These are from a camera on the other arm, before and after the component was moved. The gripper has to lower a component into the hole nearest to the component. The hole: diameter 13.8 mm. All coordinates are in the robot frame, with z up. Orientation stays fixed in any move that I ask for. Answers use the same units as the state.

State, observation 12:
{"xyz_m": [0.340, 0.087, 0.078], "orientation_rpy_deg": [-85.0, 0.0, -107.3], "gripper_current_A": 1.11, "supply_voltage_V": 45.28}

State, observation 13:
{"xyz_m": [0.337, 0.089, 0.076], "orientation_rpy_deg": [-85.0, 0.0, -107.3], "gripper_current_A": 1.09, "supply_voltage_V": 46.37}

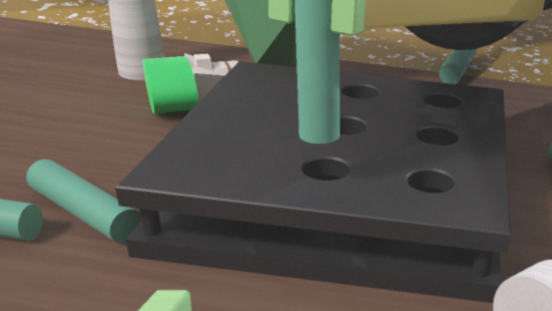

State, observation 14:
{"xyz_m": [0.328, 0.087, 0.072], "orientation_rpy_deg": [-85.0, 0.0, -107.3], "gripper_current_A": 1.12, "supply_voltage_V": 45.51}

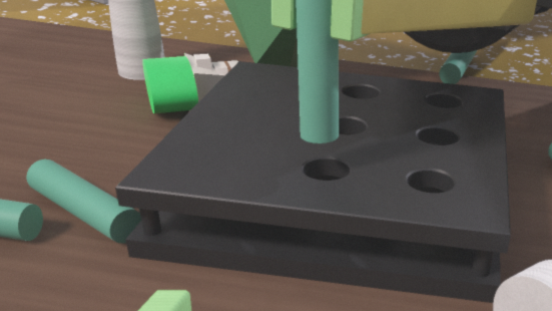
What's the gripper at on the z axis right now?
0.072
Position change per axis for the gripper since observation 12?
[-0.012, 0.000, -0.006]
